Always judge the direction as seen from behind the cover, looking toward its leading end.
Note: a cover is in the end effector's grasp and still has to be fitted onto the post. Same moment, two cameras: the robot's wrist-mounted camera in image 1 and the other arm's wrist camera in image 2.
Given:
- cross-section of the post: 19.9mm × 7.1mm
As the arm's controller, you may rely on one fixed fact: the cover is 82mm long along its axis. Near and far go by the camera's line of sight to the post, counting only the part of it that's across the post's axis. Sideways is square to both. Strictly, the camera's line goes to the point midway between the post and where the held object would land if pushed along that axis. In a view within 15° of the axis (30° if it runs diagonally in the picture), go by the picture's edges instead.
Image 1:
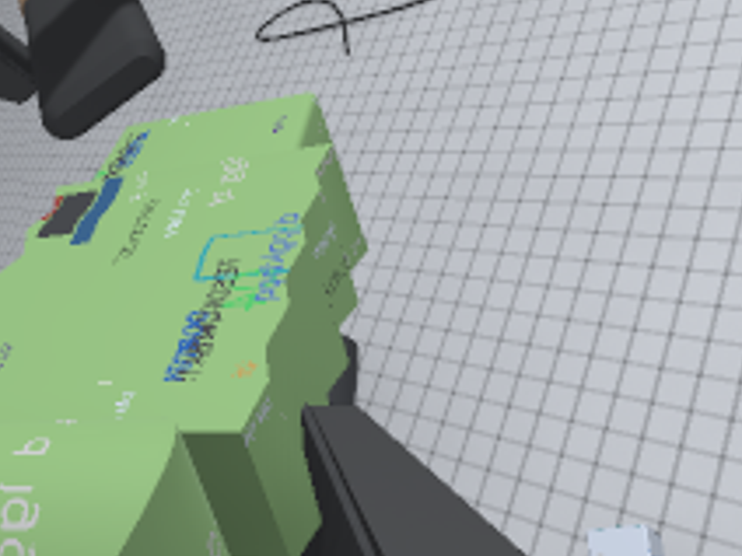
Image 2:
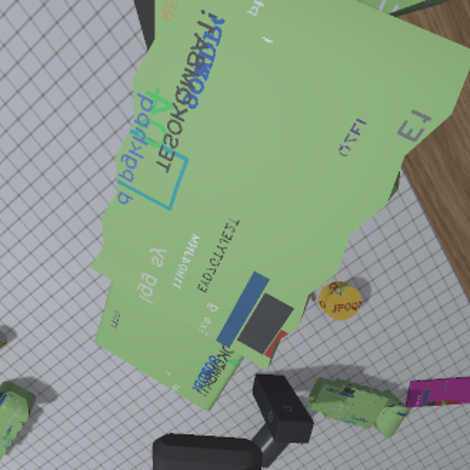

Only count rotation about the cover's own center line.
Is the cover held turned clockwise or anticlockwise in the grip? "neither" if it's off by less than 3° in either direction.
anticlockwise
